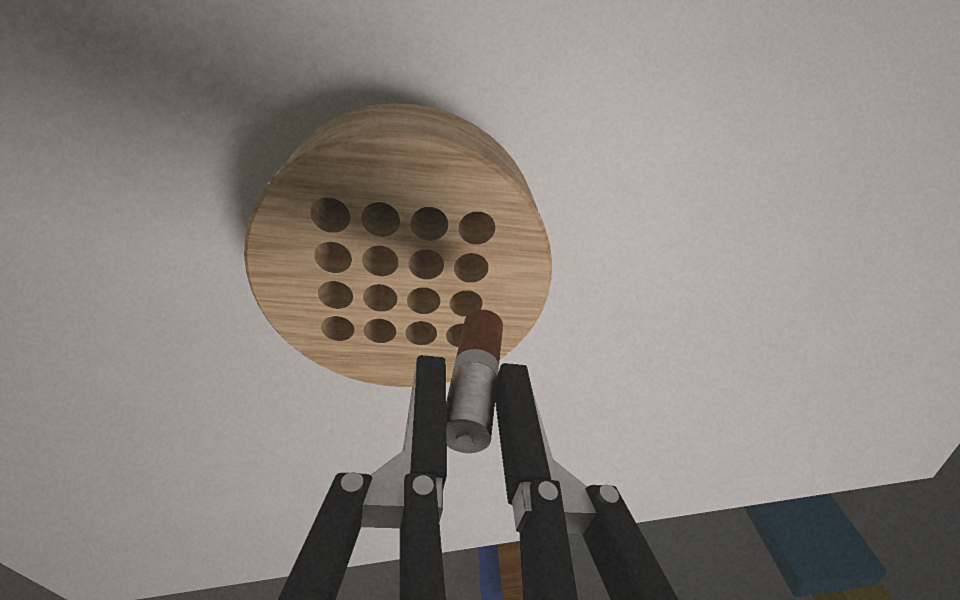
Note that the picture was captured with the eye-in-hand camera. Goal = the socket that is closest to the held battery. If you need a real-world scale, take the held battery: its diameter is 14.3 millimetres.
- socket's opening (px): [471, 268]
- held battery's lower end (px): [483, 324]
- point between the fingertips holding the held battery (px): [470, 373]
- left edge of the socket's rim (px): [453, 270]
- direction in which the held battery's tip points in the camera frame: [0.11, -0.57, 0.82]
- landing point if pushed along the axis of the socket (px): [477, 271]
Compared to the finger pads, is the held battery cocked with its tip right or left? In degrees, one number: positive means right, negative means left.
+10
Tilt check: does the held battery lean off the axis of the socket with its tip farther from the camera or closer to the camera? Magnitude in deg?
3° farther
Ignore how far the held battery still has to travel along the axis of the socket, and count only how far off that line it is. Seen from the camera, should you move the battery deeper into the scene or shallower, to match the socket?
Shallower
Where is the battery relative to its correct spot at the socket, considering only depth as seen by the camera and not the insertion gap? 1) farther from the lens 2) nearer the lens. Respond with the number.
1
